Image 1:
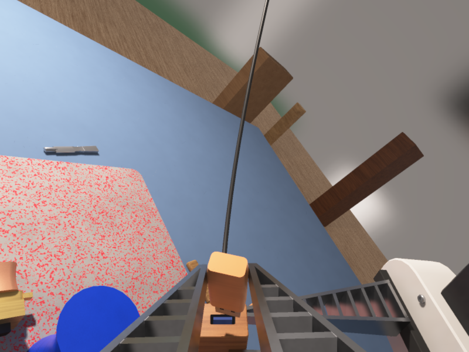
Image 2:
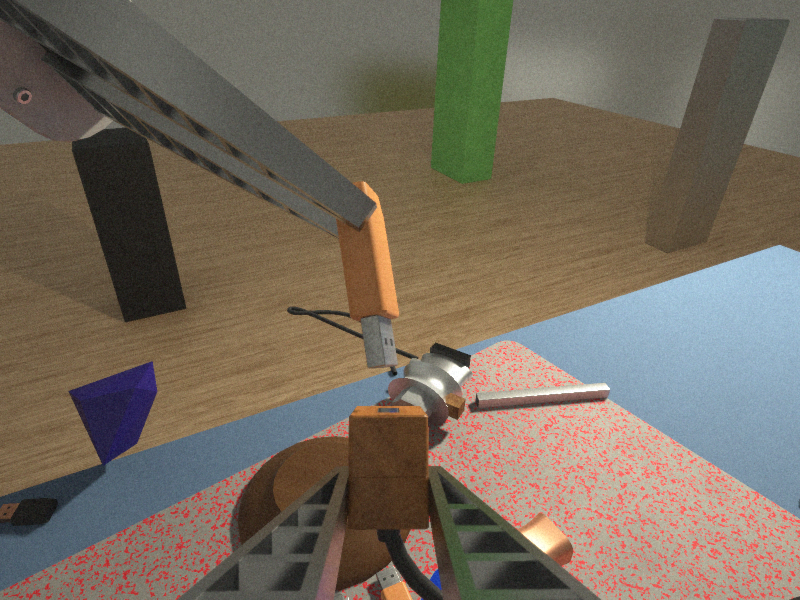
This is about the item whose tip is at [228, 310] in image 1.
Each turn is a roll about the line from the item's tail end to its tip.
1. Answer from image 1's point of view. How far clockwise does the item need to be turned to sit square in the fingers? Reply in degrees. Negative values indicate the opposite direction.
-15
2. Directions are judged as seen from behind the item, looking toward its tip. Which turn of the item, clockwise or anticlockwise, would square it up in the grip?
Anticlockwise
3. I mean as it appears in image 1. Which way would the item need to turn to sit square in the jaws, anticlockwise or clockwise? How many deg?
Anticlockwise, 15°
